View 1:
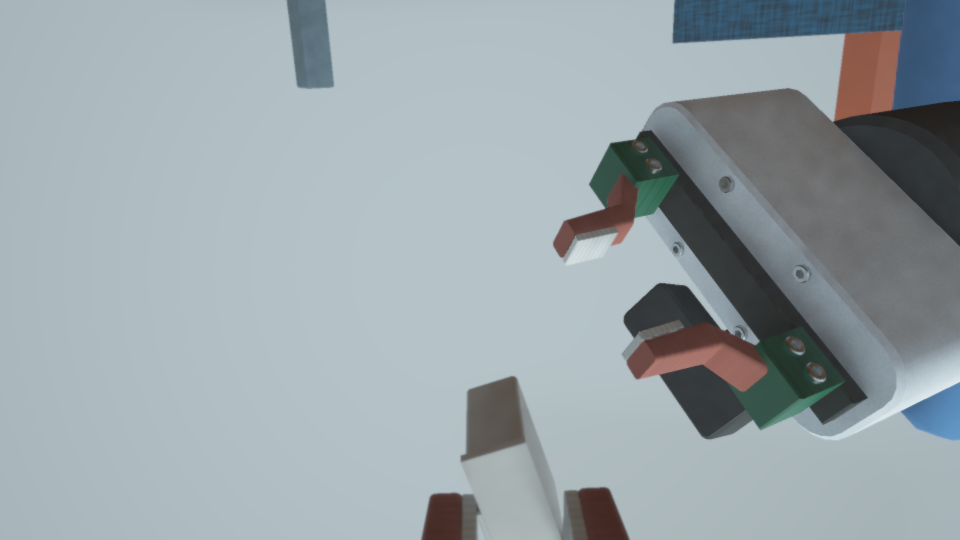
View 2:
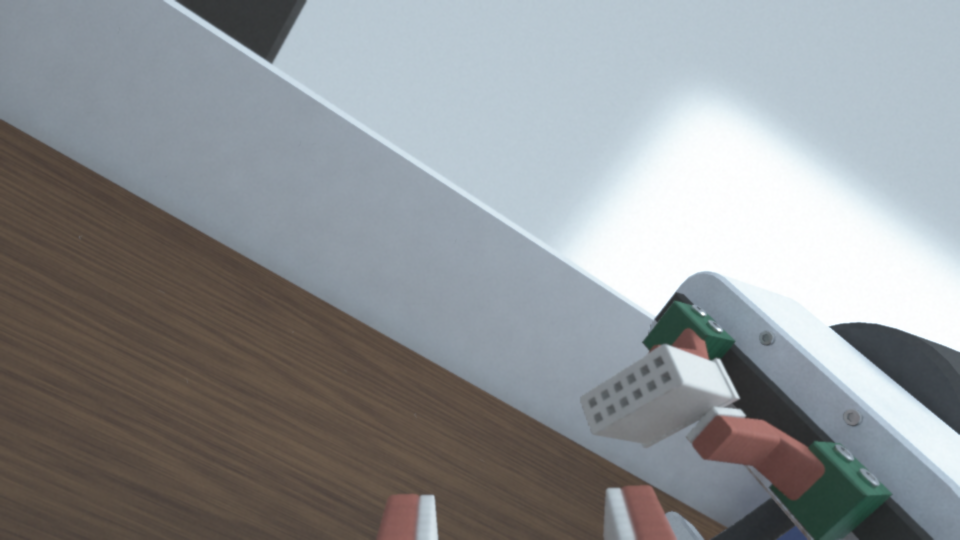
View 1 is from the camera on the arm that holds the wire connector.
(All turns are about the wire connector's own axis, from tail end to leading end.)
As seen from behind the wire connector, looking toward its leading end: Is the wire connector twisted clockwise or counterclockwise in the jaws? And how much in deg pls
16.7 deg counterclockwise

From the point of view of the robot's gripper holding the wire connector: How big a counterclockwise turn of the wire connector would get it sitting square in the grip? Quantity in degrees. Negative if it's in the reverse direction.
-16.7

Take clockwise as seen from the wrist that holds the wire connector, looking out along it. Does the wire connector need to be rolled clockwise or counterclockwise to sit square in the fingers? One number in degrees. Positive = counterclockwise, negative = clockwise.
-16.7
